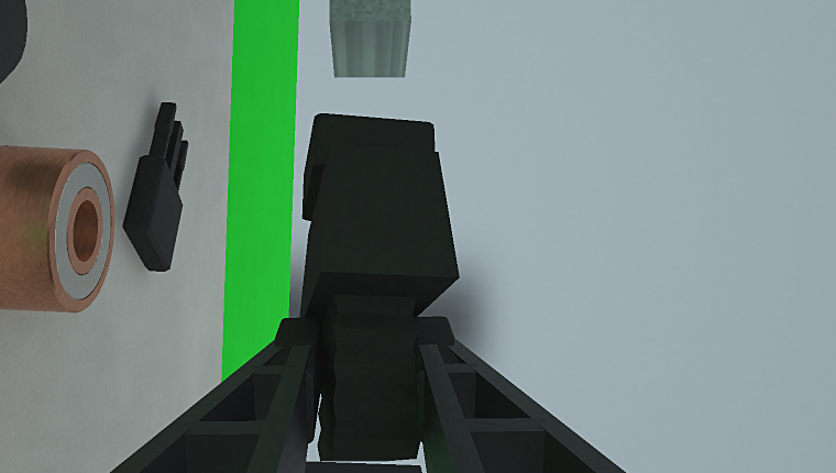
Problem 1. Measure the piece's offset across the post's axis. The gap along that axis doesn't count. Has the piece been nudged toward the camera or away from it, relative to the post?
Away from it
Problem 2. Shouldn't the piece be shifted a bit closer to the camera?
Yes
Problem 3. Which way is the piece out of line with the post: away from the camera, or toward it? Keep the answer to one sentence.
It is out of line away from the camera.
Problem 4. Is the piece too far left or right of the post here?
left
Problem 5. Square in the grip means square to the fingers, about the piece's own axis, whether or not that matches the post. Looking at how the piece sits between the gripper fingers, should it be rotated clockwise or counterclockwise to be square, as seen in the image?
Counterclockwise
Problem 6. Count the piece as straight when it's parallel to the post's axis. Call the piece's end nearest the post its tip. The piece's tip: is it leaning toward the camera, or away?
away
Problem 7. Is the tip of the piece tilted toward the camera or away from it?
away
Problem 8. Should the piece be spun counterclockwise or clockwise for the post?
Counterclockwise
